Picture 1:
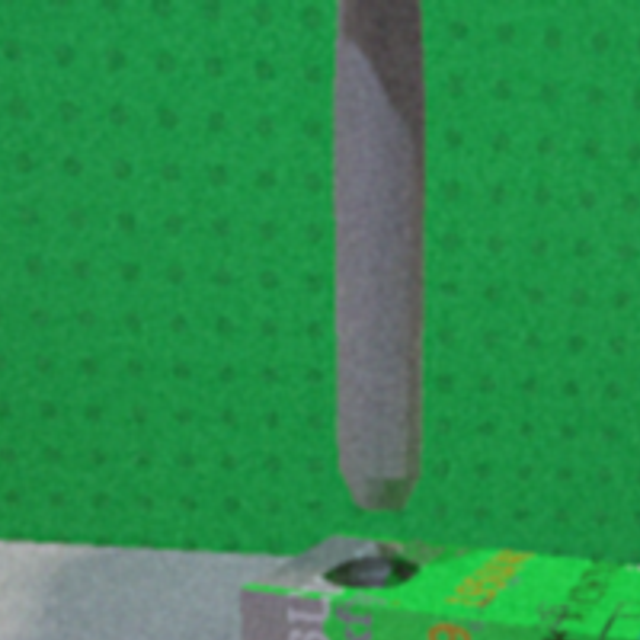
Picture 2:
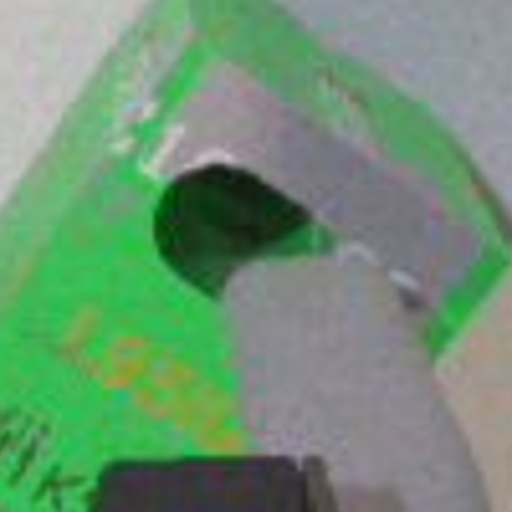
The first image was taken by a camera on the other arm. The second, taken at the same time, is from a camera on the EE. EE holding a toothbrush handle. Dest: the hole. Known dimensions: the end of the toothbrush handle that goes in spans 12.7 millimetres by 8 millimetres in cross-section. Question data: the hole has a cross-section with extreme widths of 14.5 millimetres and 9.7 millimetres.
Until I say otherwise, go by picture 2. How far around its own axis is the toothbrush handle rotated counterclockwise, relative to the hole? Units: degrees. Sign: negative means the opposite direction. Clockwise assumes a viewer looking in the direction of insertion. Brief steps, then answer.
Across its leading end, its midline runs from [250, 296] to [356, 293]
Matched to the hole, that would run from [260, 265] to [345, 323]
So it's rolled about 36° counterclockwise
Final answer: 36
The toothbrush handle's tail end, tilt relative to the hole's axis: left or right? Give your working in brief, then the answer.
Leading end at [303, 294]
30 mm back along its center line: [352, 446]
If it were straight, that would be at [334, 450]
The difference has a component of 18.4 px right
At about 17.22 px/mm, that's 18.4 / 17.22 = 1.1 mm
Its tail end leans asin(1.1 / 30) = 2° that way, so its leading end points left
Final answer: right
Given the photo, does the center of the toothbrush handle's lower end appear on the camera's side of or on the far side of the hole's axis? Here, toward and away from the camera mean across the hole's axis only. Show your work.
Picture 2: leading end at [303, 294], hole at [244, 245]
Picture 1: leading end at [379, 504], hole at [373, 572]
Let g be the gap along the axis, d the offset away from picture 2's camera, and s the offset to the right in picture 2
s ≈ 3.6 mm
In picture 2 it looks 4.0 mm out along the axis: 0.28 g + 0.96 d - 0.04 s = 4.0
In picture 1 it looks 7.6 mm out along the axis: 0.97 g + 0.11 d + 0.23 s = 7.6
Solving: g = 6.7 mm, d = 2.4 mm
Final answer: far side
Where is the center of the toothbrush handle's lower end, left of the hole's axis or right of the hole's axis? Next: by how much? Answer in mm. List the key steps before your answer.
Leading end at [303, 294], hole at [244, 245]
Gap along the axis ≈ 6.8 mm
Pushed straight in, it lands at [297, 267]
Its miss has a component of 49.0 px right
Scale that way ≈ 13.49 px/mm
Offset = 49.0 / 13.49 = 3.6 mm
Final answer: 3.6 mm right
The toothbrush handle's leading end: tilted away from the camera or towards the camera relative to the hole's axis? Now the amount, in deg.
0°
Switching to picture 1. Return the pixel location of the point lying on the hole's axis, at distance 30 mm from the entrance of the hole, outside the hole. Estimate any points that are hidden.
[376, 286]
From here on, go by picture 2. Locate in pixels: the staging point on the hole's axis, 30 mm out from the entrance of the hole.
[261, 382]
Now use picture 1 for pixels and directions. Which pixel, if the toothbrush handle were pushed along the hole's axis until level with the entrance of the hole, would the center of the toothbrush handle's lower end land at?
[378, 563]
